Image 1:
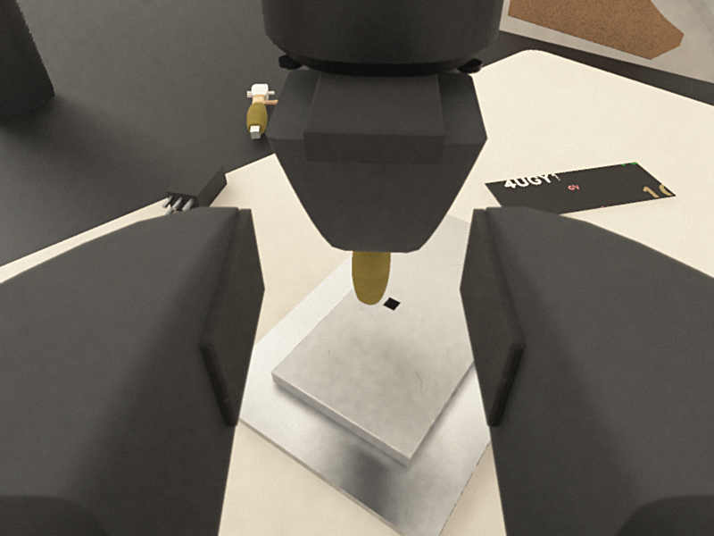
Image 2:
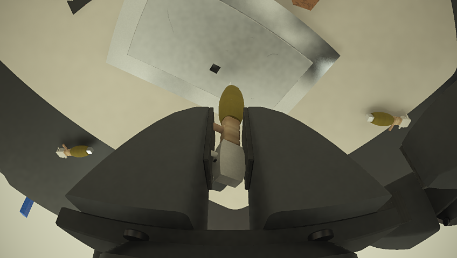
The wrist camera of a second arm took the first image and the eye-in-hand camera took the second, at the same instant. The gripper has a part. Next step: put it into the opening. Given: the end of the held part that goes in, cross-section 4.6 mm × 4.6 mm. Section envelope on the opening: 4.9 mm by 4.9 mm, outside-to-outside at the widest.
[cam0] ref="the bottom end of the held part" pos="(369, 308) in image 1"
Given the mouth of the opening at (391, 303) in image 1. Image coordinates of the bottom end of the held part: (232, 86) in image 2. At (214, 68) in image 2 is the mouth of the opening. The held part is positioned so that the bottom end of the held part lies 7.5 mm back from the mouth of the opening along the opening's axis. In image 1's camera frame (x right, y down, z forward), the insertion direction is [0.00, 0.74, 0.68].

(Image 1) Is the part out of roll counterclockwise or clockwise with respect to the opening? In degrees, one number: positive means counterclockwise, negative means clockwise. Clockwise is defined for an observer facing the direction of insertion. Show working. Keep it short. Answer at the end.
Across its tip, its midline runs from (363, 306) to (375, 311)
Matched to the opening, that would run from (363, 306) to (374, 311)
So it's rolled about 1° counterclockwise
=> 1
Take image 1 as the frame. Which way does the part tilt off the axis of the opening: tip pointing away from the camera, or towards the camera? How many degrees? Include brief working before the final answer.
If it were straight, the part would be seen about 42° from end-on
It's seen about 44° from end-on
Its tail end leans 44 - 42 = 2° away from the camera, so its tip points towards the camera
=> Towards, 2 deg
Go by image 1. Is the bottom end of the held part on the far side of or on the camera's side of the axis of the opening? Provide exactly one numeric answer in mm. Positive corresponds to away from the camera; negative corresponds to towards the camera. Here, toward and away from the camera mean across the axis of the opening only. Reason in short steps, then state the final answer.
Image 1: tip at (369, 308), opening at (391, 303)
Image 2: tip at (232, 86), opening at (214, 68)
Let g be the gap along the axis, d the offset away from image 1's camera, and s the offset to the right in image 1
s ≈ -7.8 mm
In image 1 it looks -2.1 mm out along the axis: 0.68 g + 0.73 d + 0.02 s = -2.1
In image 2 it looks 10.9 mm across the axis (right is positive): -0.99 d - 0.17 s = 10.9
Solving: g = 7.5 mm, d = -9.7 mm
=> -9.7
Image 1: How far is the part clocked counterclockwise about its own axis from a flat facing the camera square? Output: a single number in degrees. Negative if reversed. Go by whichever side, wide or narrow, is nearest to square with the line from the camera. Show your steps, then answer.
Across its tip, its midline runs from (363, 306) to (375, 311)
Square to the camera, that would run from (362, 308) to (376, 309)
So it's rolled about 31° clockwise
=> -31
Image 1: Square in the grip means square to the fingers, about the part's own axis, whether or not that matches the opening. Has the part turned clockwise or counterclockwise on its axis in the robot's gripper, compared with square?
Clockwise
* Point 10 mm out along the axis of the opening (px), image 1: (392, 284)
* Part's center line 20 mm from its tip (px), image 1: (371, 264)
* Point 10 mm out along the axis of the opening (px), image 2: (213, 76)
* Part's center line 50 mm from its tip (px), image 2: (229, 152)
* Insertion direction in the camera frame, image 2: [0.00, -0.66, 0.75]
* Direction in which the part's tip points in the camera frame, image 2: [0.03, -0.65, 0.76]
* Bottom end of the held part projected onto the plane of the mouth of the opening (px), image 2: (231, 80)
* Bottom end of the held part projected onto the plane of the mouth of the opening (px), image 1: (369, 323)
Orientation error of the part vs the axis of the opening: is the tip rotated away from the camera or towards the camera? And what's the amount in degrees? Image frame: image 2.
Away, 1 deg
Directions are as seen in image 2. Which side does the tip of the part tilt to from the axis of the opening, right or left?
Right
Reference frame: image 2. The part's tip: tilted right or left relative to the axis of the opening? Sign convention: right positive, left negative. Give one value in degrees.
2
